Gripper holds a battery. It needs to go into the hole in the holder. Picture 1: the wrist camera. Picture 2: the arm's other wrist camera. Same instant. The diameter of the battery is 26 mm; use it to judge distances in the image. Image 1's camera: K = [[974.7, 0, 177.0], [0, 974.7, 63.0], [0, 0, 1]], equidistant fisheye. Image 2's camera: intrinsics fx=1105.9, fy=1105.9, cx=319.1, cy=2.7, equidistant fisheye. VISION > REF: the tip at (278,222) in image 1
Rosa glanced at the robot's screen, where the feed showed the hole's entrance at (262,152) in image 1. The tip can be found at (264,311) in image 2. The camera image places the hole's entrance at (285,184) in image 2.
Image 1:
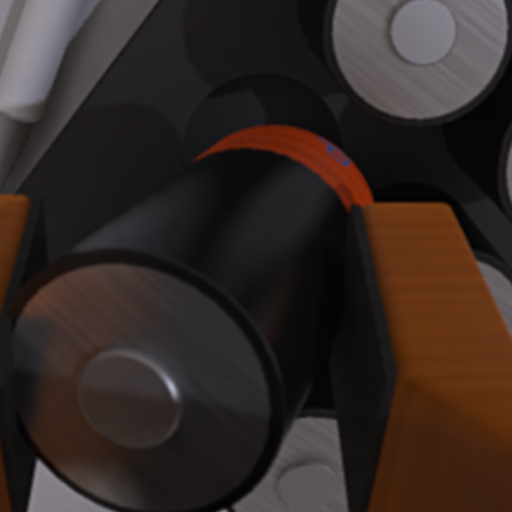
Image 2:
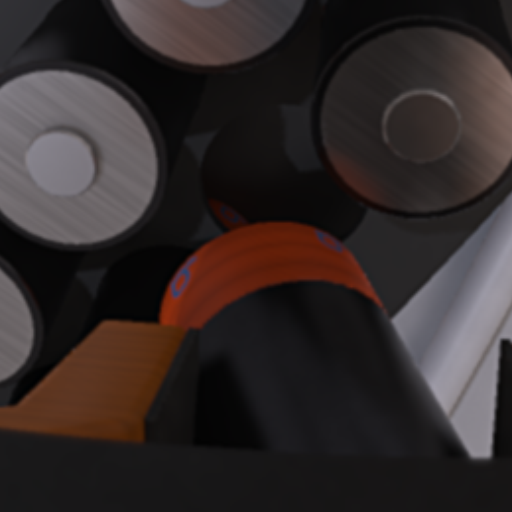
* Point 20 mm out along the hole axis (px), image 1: (270,187)
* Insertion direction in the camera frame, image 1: [0.03, -0.17, 0.99]
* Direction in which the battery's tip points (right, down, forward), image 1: [0.33, -0.14, 0.93]
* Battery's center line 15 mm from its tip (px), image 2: (294,384)
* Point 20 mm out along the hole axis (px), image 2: (274,251)
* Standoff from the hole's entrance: 35.1 mm
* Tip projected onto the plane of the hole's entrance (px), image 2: (285,184)
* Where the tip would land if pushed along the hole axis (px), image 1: (262,152)

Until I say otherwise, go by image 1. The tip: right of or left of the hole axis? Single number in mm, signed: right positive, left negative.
0.0

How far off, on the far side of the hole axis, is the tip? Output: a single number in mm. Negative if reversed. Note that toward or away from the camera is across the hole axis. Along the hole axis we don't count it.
0.1

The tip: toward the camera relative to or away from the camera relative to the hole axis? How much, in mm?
0.1 mm away
